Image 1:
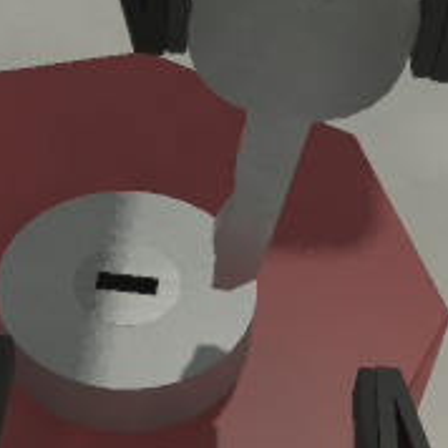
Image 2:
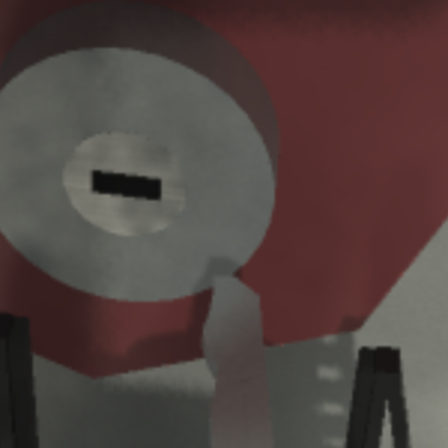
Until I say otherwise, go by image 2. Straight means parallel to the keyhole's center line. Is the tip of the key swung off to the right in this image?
No.
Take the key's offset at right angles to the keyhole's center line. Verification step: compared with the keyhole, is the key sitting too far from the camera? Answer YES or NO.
YES
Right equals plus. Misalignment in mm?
12 mm
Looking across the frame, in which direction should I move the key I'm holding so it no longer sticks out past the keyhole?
To the left.
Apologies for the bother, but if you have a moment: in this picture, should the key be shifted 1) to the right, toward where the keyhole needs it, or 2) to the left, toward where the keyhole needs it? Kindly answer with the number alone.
2
